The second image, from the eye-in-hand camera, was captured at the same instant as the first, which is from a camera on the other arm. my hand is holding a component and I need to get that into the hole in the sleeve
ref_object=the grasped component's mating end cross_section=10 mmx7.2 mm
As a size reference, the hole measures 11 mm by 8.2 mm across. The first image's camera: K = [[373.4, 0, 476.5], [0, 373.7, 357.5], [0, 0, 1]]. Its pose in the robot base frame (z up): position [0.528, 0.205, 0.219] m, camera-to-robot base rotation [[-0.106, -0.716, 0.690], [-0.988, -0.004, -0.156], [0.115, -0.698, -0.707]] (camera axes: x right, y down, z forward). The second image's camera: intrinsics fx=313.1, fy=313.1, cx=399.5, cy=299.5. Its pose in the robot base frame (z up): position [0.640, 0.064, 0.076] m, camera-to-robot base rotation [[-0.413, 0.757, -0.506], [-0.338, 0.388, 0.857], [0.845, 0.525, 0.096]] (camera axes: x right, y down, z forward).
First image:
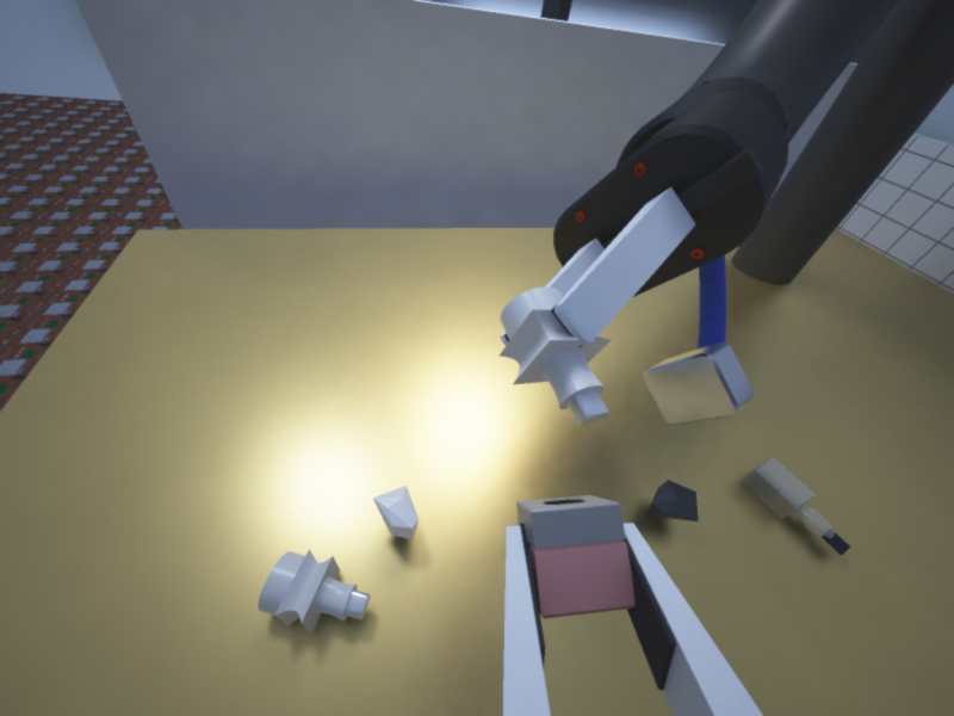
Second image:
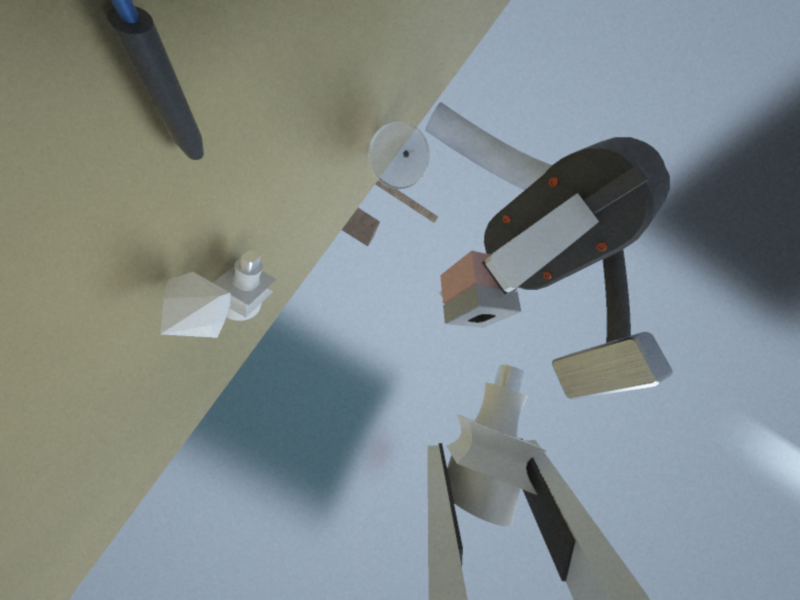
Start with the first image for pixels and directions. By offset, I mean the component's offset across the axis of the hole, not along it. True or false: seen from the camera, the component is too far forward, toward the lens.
False
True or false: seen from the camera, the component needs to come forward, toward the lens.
True
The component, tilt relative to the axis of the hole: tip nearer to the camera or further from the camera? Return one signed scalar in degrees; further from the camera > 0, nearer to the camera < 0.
-12
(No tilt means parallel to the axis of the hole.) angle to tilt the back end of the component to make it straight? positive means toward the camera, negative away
+12°
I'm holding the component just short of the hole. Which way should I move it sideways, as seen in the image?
Left.
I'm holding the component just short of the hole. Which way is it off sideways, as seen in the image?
Right.
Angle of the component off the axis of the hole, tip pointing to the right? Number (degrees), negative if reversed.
20
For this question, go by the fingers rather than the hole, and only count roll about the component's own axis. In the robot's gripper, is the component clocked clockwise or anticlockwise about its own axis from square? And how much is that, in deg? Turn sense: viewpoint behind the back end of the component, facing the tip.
1° anticlockwise
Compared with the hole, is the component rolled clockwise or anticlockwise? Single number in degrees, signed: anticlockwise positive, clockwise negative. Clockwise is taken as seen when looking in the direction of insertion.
25
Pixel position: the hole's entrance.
[563, 501]
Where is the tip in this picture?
[594, 419]
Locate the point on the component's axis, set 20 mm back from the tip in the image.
[563, 364]
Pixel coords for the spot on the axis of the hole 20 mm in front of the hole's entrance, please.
[554, 428]
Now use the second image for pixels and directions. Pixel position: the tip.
[511, 368]
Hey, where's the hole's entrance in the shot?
[481, 318]
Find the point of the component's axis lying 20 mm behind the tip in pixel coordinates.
[495, 426]
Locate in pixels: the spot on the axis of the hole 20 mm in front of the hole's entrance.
[488, 368]
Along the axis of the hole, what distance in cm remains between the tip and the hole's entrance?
2.2 cm
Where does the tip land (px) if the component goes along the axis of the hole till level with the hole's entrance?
[501, 308]
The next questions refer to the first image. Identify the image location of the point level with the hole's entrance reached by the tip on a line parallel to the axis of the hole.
[605, 497]
